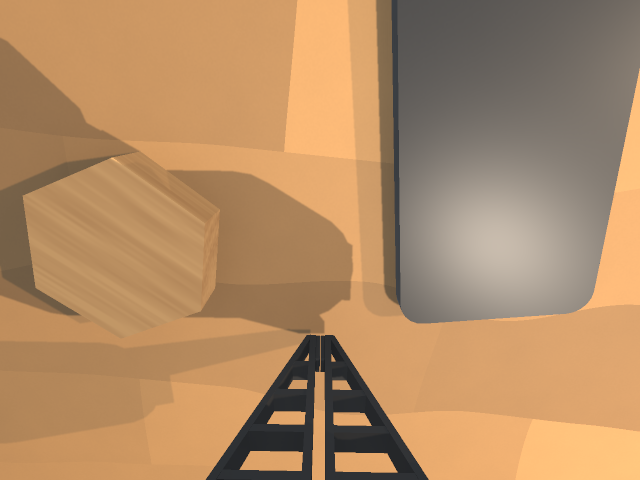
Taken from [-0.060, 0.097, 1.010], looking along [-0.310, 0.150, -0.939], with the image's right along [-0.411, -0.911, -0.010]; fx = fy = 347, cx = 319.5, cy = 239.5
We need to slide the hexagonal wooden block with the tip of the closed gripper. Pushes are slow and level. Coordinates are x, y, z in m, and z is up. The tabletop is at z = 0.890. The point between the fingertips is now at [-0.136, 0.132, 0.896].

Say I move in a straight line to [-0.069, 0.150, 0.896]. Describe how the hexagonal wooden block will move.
It slides, and turns counterclockwise by about 25° (seen from above).
